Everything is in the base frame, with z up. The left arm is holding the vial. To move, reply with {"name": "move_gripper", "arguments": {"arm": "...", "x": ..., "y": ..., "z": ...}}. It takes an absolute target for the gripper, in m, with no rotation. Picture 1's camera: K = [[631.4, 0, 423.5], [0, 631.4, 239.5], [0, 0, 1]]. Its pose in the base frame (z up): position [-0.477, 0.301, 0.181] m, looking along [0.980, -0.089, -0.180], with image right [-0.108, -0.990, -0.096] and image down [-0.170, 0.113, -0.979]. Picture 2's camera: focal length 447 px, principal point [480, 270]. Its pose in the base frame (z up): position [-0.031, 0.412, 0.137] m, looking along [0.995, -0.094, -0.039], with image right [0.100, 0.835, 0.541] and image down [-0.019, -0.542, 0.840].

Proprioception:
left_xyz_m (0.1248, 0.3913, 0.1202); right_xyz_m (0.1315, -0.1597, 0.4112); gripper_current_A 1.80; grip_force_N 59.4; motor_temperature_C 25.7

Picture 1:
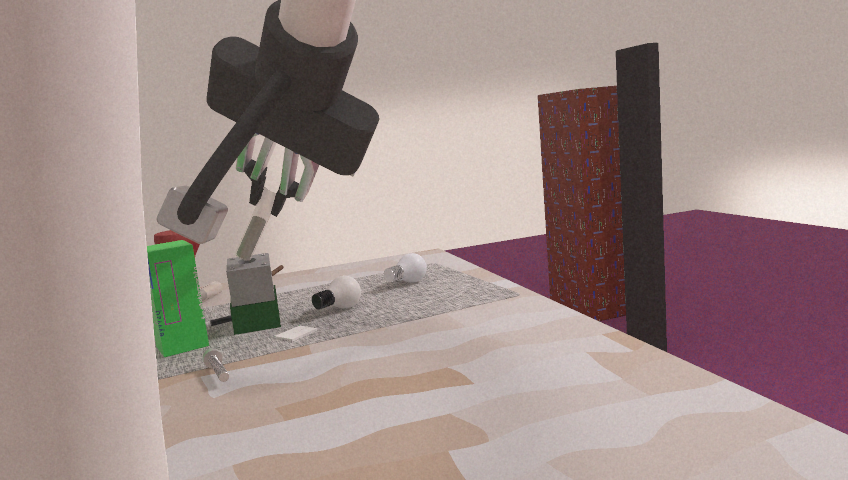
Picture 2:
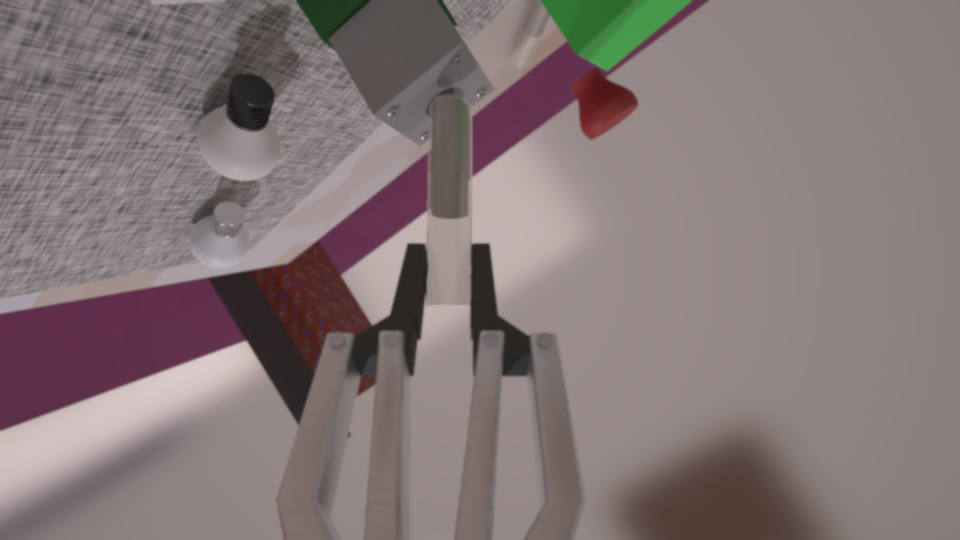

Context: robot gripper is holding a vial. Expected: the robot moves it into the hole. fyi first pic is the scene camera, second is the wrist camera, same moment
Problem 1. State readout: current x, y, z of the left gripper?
(0.1248, 0.3913, 0.1202)
